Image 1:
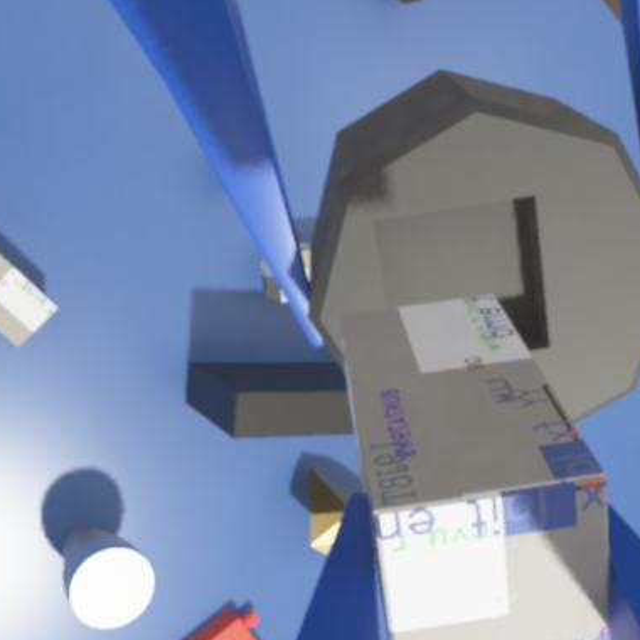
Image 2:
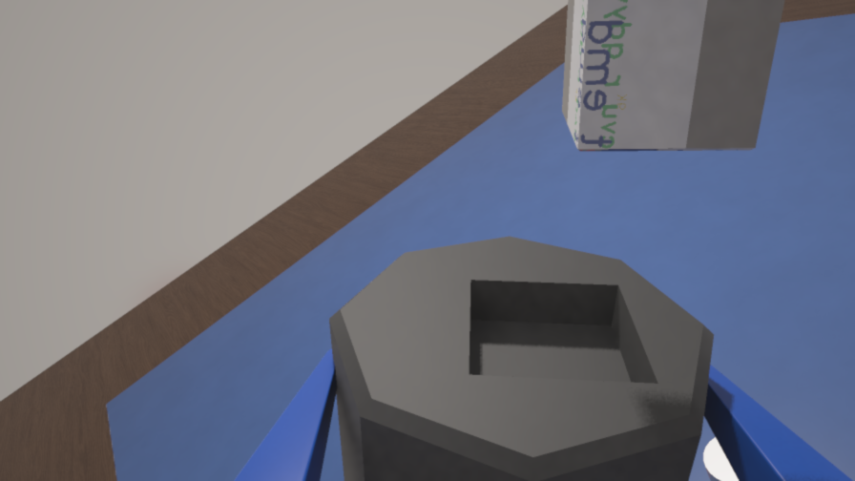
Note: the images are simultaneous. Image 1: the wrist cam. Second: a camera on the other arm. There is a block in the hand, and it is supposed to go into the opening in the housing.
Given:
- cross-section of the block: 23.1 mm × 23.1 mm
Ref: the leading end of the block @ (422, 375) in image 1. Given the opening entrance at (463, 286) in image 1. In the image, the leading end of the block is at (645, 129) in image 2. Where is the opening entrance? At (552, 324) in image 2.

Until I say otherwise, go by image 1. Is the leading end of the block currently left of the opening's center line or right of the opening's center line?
left
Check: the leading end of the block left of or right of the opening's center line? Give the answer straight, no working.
left
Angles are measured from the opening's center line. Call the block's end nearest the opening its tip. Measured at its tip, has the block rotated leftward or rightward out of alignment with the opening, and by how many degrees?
Leftward, 2°
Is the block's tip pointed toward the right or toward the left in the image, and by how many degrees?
Toward the left, 2°
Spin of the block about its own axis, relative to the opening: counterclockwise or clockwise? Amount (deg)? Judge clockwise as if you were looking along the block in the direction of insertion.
clockwise, 2°
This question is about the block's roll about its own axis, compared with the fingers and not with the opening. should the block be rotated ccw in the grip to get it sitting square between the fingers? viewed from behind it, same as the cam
no
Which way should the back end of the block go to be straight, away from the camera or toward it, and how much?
Toward the camera, 2 degrees.
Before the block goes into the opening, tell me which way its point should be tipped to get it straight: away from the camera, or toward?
Away
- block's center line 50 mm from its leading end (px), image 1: (486, 557)
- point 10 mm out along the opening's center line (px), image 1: (471, 302)
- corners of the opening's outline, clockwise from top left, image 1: (372, 220), (535, 195), (550, 347), (395, 372)
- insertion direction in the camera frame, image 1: [-0.06, -0.34, 0.94]
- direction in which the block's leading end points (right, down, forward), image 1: [-0.10, -0.36, 0.93]
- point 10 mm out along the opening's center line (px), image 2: (557, 276)
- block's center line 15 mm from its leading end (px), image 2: (657, 26)
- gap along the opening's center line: 35.5 mm
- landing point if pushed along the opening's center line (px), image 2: (613, 321)
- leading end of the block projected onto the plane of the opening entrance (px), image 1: (405, 304)
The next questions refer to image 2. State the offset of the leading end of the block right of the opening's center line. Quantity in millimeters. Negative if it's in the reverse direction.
+10.4
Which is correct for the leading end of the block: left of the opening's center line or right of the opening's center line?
right
